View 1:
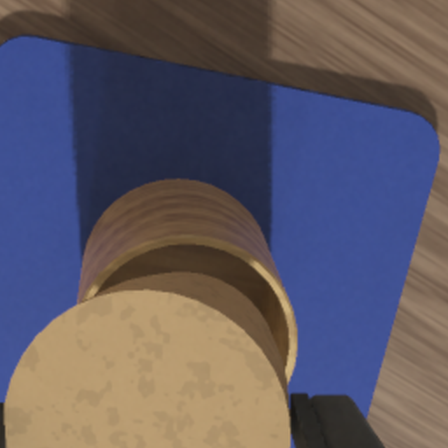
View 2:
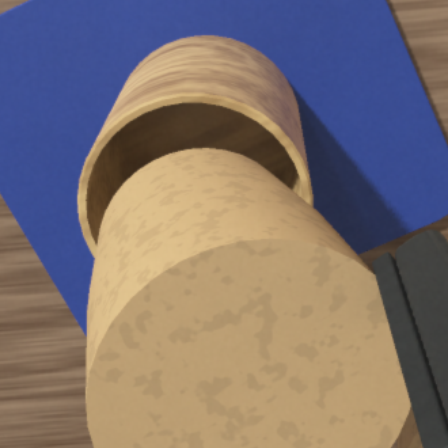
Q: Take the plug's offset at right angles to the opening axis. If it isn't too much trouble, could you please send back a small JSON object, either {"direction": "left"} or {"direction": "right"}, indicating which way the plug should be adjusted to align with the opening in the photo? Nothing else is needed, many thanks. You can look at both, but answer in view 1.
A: {"direction": "right"}
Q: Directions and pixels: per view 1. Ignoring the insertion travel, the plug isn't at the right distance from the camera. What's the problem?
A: It's too close to the camera.
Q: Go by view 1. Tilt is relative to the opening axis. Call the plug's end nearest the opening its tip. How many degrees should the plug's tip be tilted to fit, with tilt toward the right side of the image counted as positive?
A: -8°
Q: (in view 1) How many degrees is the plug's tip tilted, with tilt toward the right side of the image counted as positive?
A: 8°
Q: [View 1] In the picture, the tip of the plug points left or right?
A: right
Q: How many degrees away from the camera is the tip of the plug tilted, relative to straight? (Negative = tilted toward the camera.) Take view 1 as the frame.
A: 8°
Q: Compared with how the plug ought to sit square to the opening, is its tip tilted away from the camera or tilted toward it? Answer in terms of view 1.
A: Away from the camera
